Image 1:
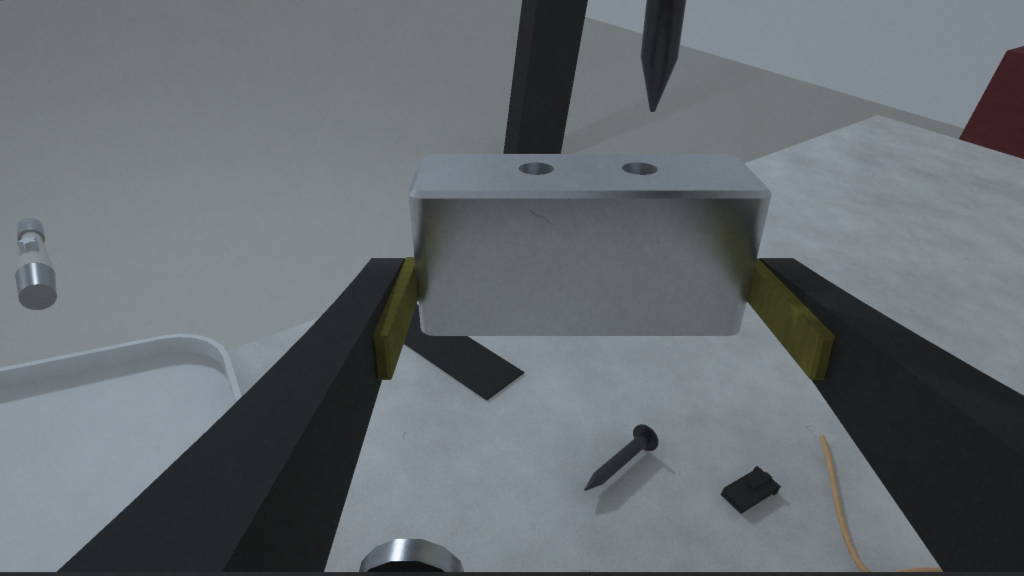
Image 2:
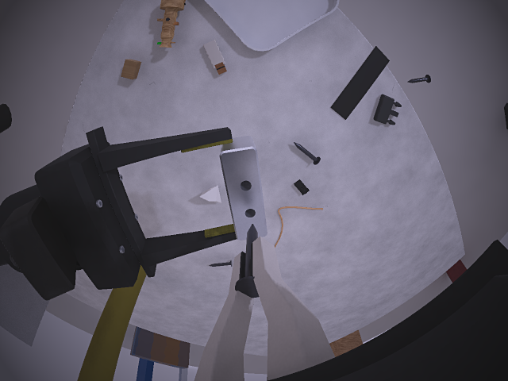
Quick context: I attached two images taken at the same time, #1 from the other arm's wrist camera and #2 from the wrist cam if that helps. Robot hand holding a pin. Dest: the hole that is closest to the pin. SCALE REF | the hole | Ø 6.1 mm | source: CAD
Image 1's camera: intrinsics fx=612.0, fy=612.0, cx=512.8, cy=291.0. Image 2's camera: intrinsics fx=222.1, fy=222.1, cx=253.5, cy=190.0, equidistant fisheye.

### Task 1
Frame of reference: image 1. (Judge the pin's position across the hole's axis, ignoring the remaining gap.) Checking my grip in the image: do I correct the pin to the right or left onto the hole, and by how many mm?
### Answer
Left, 1.0 mm
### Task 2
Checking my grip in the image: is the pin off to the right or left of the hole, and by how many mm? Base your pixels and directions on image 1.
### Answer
Right, 1.0 mm
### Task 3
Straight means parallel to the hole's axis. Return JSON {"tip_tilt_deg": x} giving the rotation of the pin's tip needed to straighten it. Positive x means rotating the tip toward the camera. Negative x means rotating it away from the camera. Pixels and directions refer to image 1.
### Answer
{"tip_tilt_deg": 6}
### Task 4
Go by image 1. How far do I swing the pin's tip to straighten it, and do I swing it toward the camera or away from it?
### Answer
6°, toward the camera
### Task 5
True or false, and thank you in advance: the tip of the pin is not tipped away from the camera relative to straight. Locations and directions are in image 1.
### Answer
False
